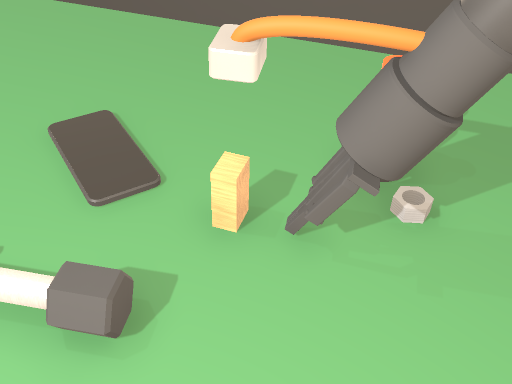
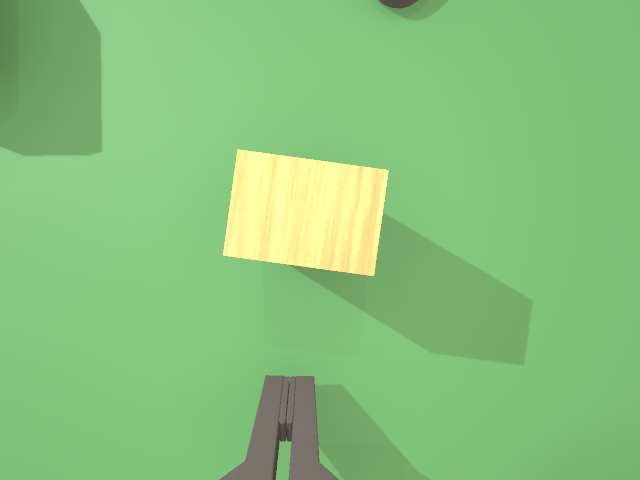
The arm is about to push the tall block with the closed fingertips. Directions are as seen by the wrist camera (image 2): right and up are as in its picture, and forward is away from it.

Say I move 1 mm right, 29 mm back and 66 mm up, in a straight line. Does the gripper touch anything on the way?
Yes
